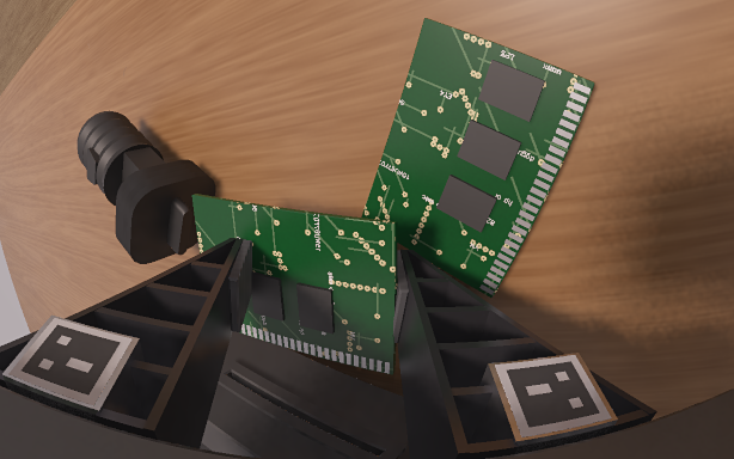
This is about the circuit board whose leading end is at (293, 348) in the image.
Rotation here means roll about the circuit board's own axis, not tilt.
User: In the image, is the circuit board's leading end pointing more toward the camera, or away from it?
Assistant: Away

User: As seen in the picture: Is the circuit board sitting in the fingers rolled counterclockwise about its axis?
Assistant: No
